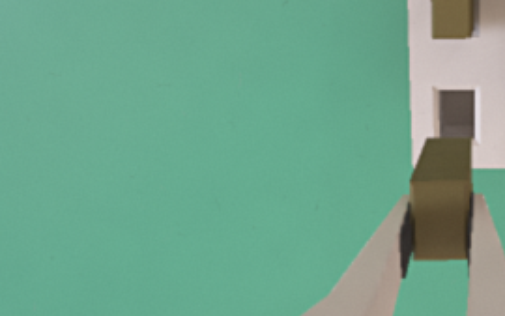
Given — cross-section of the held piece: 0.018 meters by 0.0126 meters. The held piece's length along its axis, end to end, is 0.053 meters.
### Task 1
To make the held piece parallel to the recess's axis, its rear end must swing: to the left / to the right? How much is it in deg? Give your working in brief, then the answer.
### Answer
Leading end at x=450, y=168
50 mm back along its center line: x=440, y=218
If it were straight, that would be at x=439, y=230
The difference has a component of 1.3 px to the right
At about 4.54 px/mm, that's 1.3 / 4.54 = 0.3 mm
Its rear end leans asin(0.3 / 50) = 0° that way
Answer: 0°
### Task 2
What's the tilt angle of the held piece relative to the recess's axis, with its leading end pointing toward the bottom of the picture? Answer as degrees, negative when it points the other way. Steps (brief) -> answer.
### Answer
Leading end at x=450, y=168
50 mm back along its center line: x=440, y=218
If it were straight, that would be at x=439, y=230
The difference has a component of 11.9 px toward the top of the picture
At about 4.28 px/mm, that's 11.9 / 4.28 = 2.8 mm
Its rear end leans asin(2.8 / 50) = 3° that way, so its leading end points toward the bottom of the picture
Answer: 3
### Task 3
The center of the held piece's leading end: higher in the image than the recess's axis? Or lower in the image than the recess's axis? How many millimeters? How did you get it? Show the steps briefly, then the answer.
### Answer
Leading end at x=450, y=168, recess at x=456, y=115
Gap along the axis ≈ 68.2 mm
Pushed straight in, it lands at x=458, y=117
Its miss has a component of 1.4 px toward the bottom of the picture
Scale that way ≈ 2.67 px/mm
Offset = 1.4 / 2.67 = 0.5 mm
Answer: lower, 0.5 mm
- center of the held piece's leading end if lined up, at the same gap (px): x=447, y=166
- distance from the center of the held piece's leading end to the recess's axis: 0.9 mm
